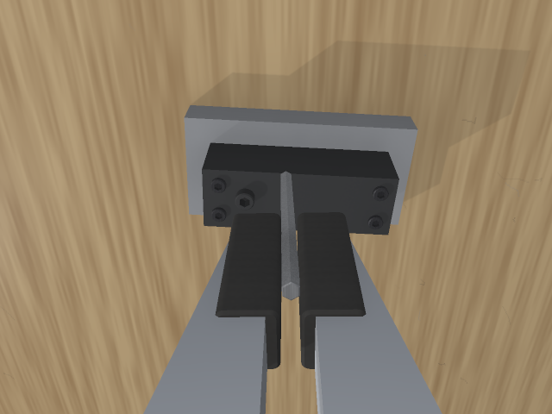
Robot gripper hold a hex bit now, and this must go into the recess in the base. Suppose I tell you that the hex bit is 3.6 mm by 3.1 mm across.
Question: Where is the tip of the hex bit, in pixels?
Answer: (285, 176)
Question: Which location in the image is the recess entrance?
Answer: (244, 202)
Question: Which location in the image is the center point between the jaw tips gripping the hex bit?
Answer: (289, 237)
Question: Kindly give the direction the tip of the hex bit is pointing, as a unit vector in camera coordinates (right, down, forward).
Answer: [0.01, -0.35, 0.94]
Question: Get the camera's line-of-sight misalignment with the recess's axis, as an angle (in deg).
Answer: 31.2°
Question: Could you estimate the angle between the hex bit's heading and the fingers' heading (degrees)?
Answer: 8.3°
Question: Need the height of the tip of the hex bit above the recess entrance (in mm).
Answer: 16 mm
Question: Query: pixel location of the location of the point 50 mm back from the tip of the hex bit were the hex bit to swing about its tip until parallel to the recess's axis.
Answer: (285, 290)
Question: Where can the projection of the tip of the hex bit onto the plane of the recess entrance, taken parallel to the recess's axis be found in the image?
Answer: (286, 153)
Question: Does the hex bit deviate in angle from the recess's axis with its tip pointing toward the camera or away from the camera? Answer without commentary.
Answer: Away
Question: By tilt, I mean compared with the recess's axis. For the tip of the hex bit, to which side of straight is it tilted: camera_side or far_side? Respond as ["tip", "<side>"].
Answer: ["tip", "far_side"]
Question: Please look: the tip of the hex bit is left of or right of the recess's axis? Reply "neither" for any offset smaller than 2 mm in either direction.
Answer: Right
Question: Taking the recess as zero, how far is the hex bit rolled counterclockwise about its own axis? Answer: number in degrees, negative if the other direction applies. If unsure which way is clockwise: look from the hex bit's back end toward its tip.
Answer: 4.0
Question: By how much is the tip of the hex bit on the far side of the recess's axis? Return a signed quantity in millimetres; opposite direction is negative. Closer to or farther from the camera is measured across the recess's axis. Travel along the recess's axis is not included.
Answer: -19
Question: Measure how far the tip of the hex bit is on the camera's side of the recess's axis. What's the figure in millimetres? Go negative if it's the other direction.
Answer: 19
